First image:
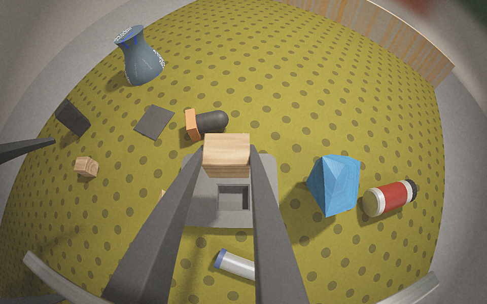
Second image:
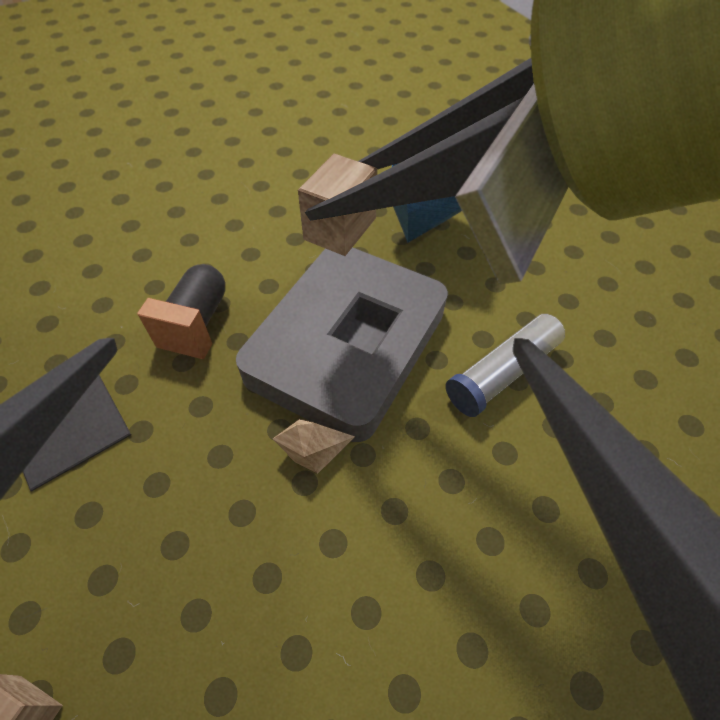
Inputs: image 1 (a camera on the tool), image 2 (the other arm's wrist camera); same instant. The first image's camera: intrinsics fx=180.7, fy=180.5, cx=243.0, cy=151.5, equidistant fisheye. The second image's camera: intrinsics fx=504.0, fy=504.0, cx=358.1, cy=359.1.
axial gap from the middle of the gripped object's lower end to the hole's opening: 5.61 cm
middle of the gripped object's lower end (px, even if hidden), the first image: [229, 164]
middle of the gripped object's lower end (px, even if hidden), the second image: [340, 230]
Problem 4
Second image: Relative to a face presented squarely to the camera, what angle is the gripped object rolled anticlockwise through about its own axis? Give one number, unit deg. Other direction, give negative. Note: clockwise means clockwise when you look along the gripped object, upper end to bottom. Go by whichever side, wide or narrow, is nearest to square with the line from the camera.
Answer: -31
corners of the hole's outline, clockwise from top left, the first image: [217, 185], [248, 185], [248, 209], [216, 208]
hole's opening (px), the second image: [365, 322]
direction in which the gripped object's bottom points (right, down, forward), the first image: [0.00, 0.41, 0.91]
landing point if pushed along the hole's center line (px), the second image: [343, 311]
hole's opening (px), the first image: [232, 197]
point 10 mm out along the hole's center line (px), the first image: [232, 195]
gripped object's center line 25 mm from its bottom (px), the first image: [226, 149]
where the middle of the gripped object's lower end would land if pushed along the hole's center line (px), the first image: [233, 183]
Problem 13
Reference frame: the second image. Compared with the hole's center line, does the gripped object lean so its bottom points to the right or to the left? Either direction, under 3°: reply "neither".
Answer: neither
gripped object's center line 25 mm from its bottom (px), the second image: [338, 182]
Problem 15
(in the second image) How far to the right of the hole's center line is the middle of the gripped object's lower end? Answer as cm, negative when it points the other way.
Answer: -1.20
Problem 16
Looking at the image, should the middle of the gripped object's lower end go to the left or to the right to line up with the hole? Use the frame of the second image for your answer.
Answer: right
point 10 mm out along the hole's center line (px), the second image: [365, 309]
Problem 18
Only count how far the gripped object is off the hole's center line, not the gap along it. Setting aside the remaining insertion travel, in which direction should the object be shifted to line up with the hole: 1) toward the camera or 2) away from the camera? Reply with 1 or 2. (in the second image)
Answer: 1
